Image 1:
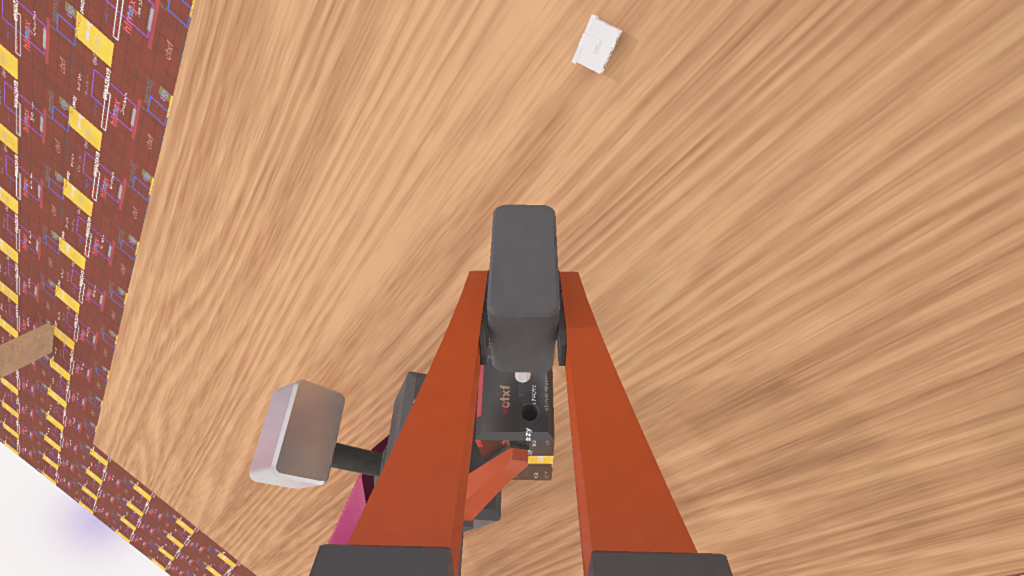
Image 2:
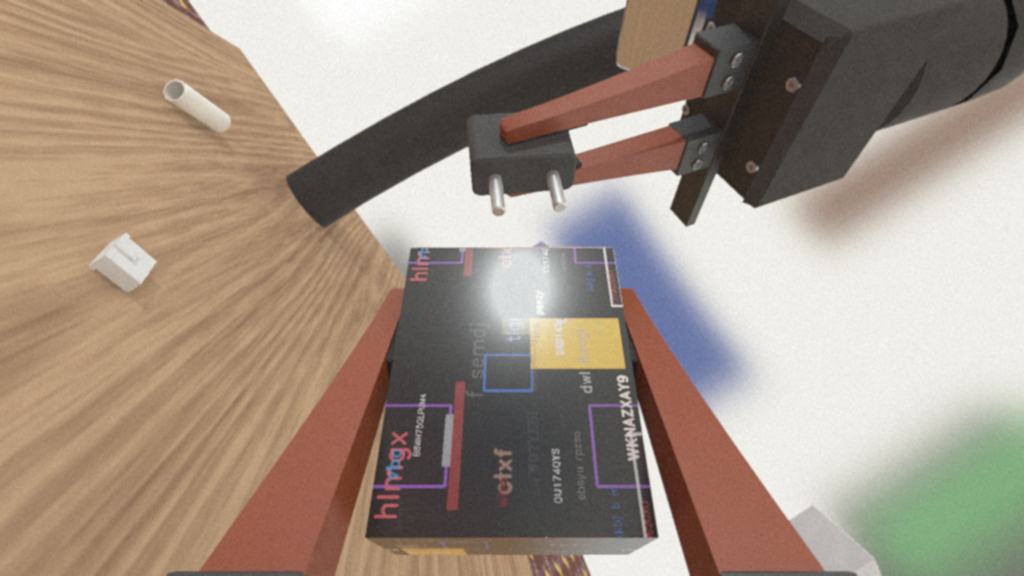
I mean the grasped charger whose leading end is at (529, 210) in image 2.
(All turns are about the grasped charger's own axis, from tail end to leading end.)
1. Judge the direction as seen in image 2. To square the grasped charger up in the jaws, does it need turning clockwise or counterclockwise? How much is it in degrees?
0.0 deg
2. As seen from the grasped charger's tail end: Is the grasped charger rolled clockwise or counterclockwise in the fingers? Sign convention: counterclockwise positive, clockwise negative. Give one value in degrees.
0.0
